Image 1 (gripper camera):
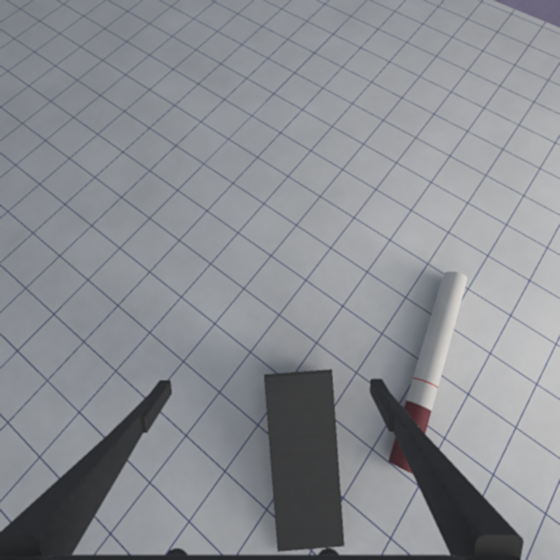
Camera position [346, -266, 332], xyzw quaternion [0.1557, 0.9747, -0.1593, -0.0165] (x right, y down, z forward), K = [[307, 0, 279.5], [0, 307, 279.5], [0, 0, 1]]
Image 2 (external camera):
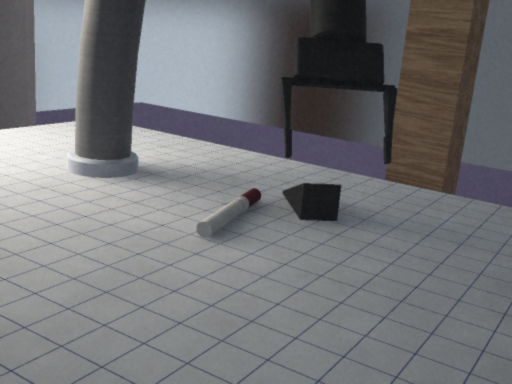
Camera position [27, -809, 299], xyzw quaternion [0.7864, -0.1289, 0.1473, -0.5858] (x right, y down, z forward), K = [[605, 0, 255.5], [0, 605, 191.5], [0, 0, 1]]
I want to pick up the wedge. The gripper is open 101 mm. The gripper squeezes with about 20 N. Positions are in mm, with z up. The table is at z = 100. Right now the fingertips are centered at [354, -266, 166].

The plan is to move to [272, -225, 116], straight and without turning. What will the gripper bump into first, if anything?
The wedge
